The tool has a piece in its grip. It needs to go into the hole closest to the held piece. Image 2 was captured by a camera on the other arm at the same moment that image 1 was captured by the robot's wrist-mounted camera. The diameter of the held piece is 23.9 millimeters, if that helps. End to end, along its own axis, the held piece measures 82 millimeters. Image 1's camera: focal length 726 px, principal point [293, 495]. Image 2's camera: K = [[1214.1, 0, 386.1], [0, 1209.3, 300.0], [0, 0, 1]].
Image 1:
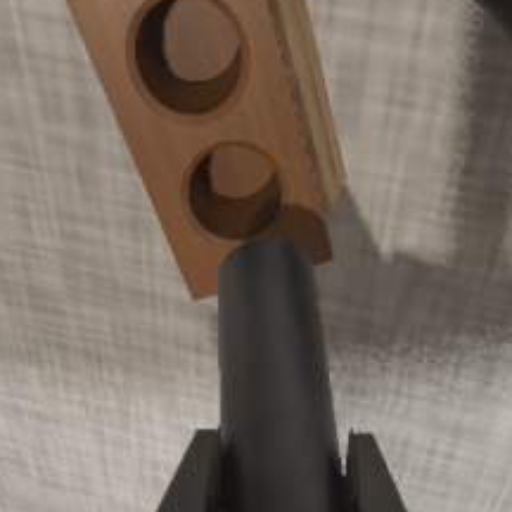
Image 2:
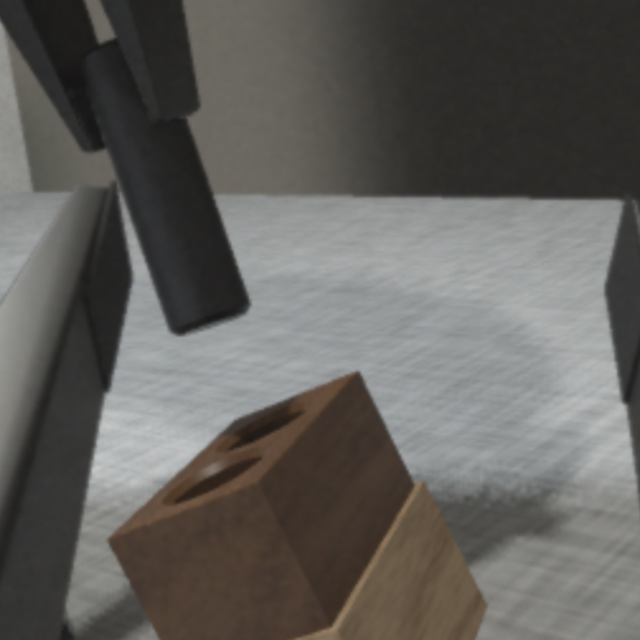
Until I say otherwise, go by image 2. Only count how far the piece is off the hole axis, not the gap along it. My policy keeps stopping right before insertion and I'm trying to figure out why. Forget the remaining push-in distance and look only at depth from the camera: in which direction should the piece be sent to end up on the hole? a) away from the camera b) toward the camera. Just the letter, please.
b
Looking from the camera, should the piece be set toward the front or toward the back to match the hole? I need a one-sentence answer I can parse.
It should be set toward the front.
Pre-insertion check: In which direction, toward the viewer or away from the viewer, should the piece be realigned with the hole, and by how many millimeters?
Toward the viewer, 9.8 mm
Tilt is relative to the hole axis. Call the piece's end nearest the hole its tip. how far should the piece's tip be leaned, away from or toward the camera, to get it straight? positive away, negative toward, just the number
+8°
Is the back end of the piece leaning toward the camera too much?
No
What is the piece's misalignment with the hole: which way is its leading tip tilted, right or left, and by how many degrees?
Left, 8 degrees
